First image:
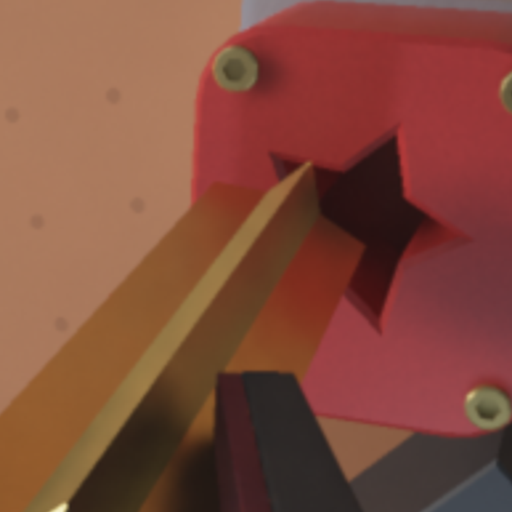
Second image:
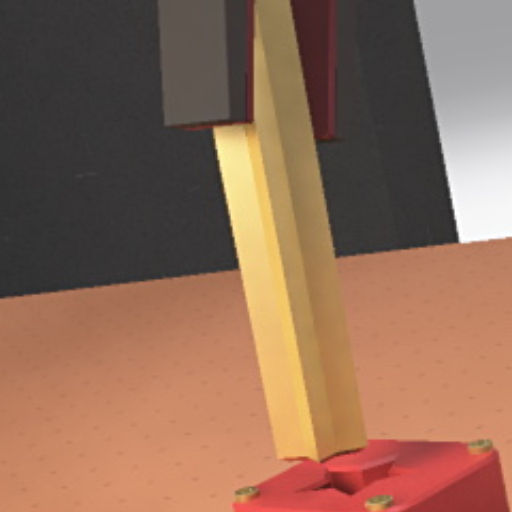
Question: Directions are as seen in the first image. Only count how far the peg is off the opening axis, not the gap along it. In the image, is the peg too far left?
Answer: Yes

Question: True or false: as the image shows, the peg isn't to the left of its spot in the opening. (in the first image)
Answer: False

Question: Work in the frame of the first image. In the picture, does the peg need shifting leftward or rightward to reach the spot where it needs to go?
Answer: It needs shifting rightward.

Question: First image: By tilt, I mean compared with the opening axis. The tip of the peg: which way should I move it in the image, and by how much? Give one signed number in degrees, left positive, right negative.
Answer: -2°
